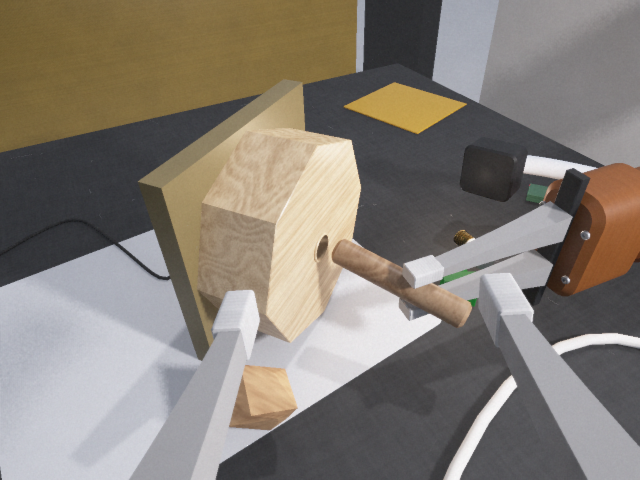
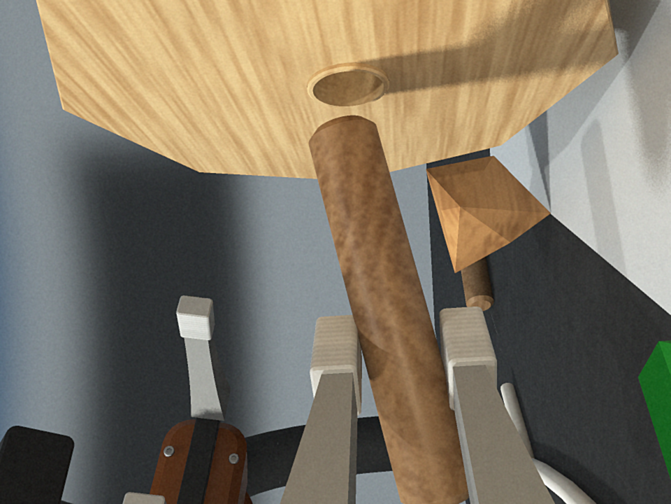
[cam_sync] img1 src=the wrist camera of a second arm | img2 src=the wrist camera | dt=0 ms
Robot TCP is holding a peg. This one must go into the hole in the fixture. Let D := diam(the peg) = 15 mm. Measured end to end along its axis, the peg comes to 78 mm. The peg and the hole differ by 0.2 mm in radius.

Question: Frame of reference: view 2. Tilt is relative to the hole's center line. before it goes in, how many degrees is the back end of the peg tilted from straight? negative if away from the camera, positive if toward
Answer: -4°

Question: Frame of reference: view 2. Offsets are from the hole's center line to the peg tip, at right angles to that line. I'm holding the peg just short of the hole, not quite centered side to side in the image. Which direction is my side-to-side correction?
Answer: Rightward.

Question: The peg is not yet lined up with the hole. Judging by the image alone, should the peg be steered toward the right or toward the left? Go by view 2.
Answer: Toward the right

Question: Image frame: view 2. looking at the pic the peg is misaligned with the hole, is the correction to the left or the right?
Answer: to the right

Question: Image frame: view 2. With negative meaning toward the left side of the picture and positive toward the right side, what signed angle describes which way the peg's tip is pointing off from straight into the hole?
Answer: -11°

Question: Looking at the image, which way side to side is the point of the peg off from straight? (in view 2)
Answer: Left
